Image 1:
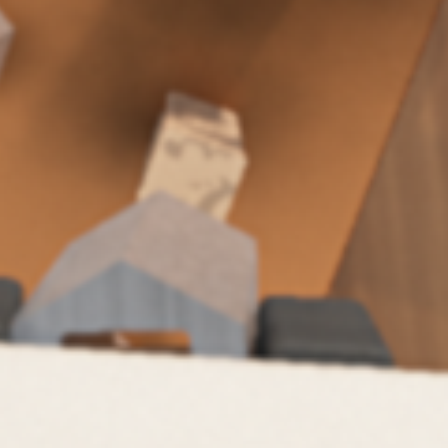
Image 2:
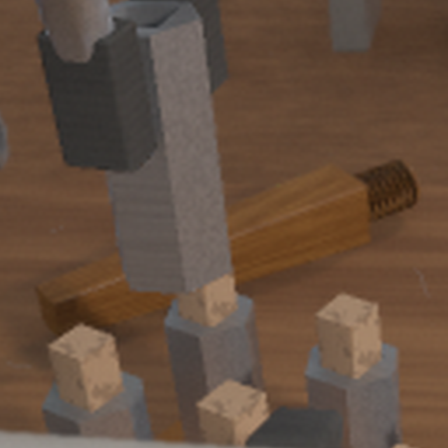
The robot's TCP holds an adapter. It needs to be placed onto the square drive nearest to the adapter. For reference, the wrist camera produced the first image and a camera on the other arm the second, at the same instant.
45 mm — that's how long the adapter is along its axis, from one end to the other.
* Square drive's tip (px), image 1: [190, 184]
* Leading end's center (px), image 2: [176, 269]
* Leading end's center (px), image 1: [163, 295]

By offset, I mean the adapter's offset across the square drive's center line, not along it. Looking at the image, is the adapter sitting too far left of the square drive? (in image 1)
Yes

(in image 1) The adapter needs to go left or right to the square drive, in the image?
Right

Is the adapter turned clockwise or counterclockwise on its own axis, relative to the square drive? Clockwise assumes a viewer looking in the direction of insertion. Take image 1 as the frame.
Counterclockwise

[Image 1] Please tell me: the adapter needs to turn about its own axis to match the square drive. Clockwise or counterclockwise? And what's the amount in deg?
Clockwise, 22.2°

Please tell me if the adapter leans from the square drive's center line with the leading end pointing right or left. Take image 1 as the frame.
Right

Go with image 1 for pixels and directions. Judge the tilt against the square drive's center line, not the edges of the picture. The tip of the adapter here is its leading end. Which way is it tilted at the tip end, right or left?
right
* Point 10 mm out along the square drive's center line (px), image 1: [190, 195]
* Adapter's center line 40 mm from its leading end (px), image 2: [144, 49]

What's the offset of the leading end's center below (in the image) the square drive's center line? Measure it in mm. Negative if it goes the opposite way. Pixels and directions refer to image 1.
7.8

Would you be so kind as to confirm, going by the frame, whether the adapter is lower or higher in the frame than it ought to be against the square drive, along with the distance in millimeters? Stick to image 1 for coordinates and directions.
Lower, 7.8 mm
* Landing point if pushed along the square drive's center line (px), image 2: [196, 387]
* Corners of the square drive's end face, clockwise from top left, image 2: [194, 404], [228, 379], [267, 394], [234, 420]
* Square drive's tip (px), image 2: [231, 399]
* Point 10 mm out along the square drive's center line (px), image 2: [224, 354]
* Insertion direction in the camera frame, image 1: [0.06, -0.15, 0.99]
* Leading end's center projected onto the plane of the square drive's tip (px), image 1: [167, 256]

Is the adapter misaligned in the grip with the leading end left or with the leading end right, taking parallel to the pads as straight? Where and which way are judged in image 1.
Right
